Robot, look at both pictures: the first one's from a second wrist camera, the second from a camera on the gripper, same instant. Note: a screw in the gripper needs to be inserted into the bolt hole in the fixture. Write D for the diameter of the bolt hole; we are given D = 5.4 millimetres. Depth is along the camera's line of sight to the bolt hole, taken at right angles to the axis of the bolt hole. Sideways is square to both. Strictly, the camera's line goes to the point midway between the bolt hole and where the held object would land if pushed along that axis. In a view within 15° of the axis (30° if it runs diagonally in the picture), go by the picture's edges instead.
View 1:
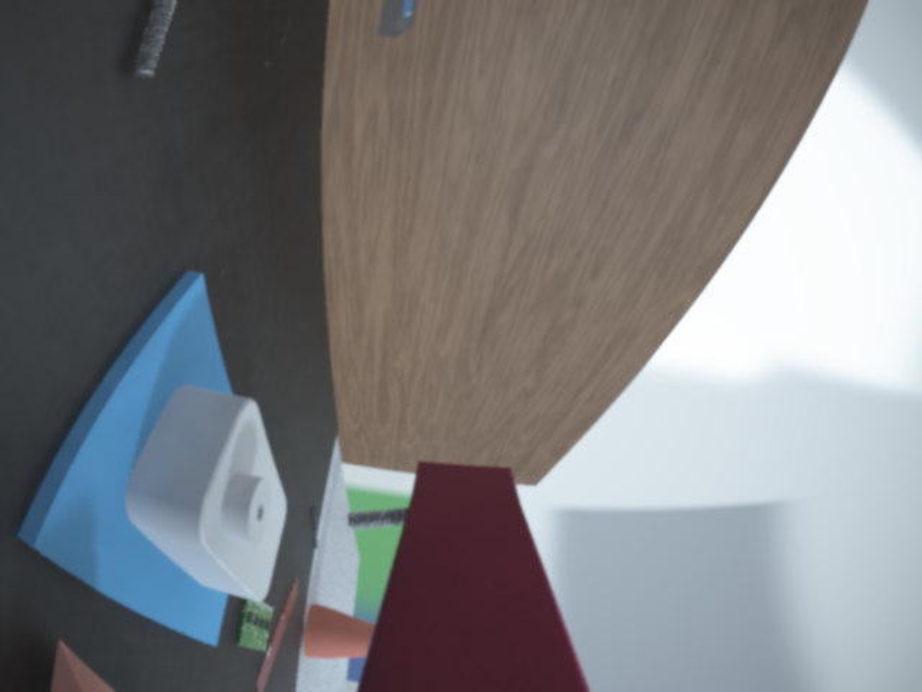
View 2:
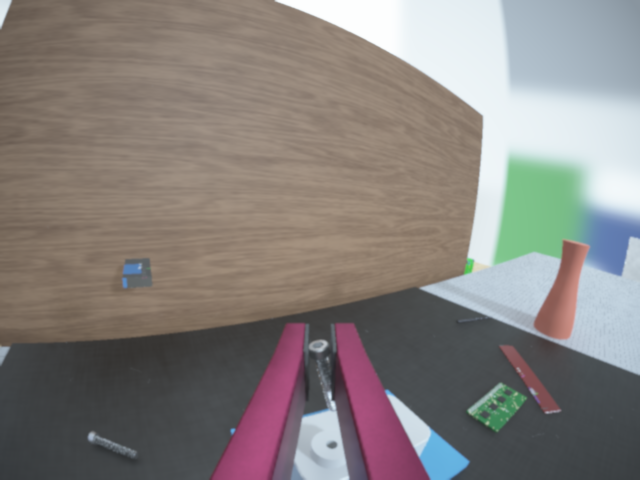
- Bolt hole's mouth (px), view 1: (260, 511)
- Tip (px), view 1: (349, 521)
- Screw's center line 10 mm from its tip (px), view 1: (387, 517)
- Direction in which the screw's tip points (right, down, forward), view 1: [-0.99, 0.14, -0.04]
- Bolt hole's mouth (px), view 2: (331, 444)
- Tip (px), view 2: (334, 407)
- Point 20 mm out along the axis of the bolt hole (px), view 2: (337, 416)
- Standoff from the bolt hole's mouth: 24.3 mm
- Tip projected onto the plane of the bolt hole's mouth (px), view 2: (327, 442)
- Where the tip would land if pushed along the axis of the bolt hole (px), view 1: (261, 503)
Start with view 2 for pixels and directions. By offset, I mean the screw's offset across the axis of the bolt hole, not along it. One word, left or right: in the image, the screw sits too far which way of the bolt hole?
left
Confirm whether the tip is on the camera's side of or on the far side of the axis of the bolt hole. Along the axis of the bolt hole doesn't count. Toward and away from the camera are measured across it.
Far side
